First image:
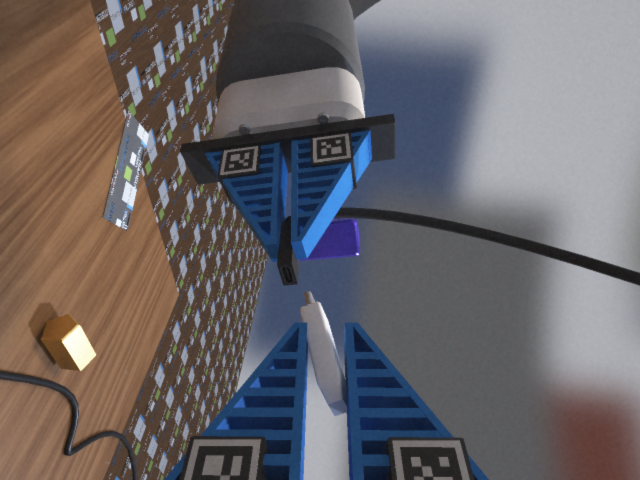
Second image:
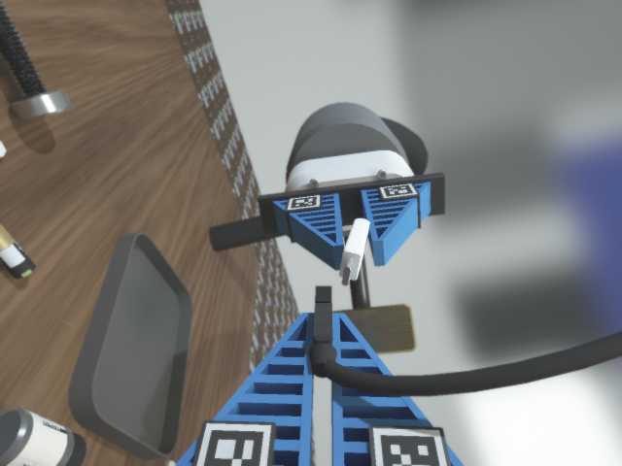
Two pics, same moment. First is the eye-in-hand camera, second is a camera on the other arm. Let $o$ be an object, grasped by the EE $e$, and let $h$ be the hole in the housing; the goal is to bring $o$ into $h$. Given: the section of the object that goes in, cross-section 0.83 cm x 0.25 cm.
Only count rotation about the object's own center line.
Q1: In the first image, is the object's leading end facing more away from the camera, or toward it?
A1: Away
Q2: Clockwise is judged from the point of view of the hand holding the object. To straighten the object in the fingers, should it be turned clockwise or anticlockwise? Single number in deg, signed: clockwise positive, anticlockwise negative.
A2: +14.9
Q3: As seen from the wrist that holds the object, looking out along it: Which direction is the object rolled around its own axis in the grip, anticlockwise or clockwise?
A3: Anticlockwise
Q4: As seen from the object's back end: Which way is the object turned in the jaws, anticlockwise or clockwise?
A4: Anticlockwise
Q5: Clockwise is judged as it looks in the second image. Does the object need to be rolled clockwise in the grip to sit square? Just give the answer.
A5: No
